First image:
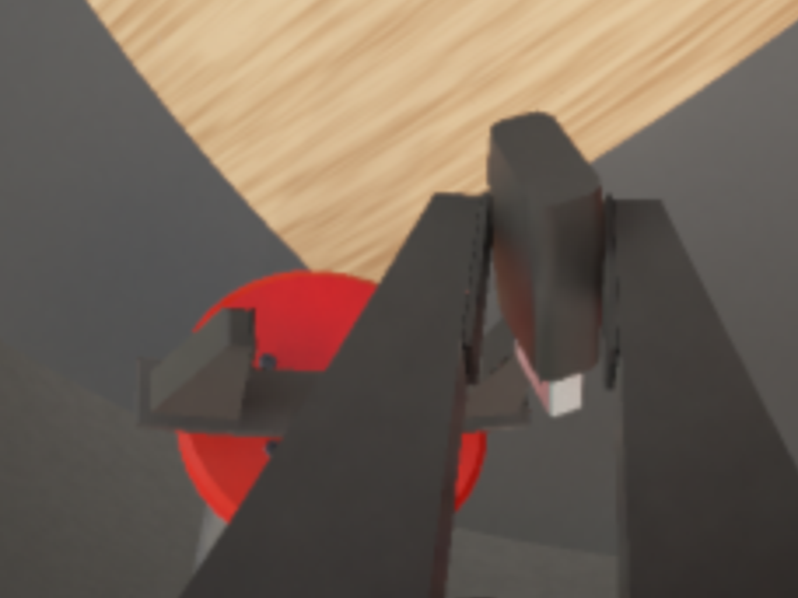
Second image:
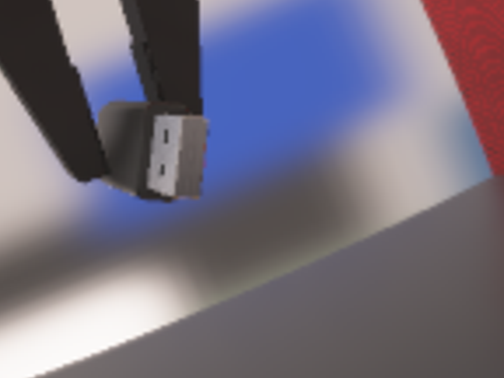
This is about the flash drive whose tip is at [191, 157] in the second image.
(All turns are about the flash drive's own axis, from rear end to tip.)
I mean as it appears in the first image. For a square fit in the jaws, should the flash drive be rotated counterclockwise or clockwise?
Clockwise

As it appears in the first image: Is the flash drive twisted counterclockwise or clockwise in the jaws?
Counterclockwise
